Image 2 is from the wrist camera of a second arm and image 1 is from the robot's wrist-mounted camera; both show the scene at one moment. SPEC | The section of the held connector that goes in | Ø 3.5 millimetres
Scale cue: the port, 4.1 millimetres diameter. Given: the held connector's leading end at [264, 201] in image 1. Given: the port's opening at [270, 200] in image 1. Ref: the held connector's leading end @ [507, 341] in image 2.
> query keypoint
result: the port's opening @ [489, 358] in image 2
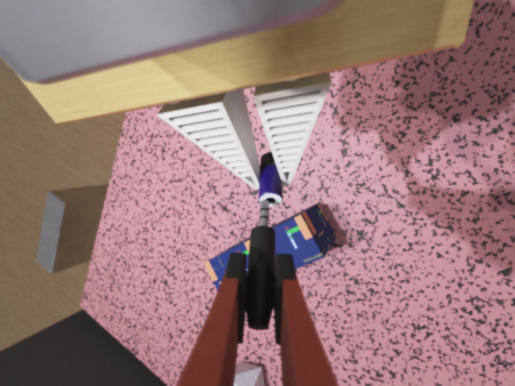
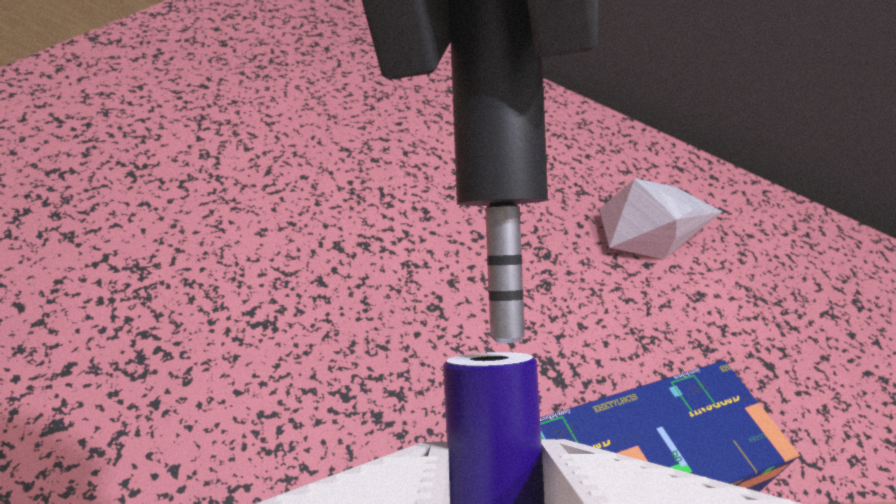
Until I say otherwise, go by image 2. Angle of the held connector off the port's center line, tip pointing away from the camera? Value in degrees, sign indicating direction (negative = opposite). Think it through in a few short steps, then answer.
If it were straight, the held connector would be seen about 83° from end-on
It's seen about 82° from end-on
Its back end leans 83 - 82 = 1° closer to the camera, so its tip points farther from the camera
Final answer: 1

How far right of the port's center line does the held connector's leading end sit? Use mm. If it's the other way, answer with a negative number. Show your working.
Tip at [507, 341], port at [489, 358]
Gap along the axis ≈ 1.9 mm
Pushed straight in, it lands at [508, 360]
Its miss has a component of 19.1 px right
Scale that way ≈ 9.8 px/mm
Offset = 19.1 / 9.8 = 1.9 mm
Final answer: 1.9

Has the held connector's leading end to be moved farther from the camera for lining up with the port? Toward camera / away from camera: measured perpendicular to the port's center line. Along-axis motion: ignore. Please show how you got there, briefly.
Image 2: tip at [507, 341], port at [489, 358]
Image 1: tip at [264, 201], port at [270, 200]
Let g be the gap along the axis, d the offset away from image 2's camera, and s the offset to the right in image 2
s ≈ 2.0 mm
In image 2 it looks 1.7 mm out along the axis: 0.99 g + 0.14 d = 1.7
In image 1 it looks 0.6 mm out along the axis: 0.8 g + 0.58 d + 0.1 s = 0.6
Solving: g = 2.0 mm, d = -2.1 mm
Final answer: yes

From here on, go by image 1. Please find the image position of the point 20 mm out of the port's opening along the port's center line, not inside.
[269, 244]

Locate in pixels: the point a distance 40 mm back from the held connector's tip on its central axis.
[259, 305]

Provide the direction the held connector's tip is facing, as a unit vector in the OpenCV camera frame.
[0.06, -0.78, 0.62]

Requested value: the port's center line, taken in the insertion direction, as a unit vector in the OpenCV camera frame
[0.04, -0.79, 0.61]

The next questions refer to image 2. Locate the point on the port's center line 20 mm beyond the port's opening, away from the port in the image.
[479, 166]

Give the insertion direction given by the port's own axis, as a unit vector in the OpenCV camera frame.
[0.05, 1.00, -0.02]

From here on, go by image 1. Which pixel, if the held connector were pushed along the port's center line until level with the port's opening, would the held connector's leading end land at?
[264, 197]
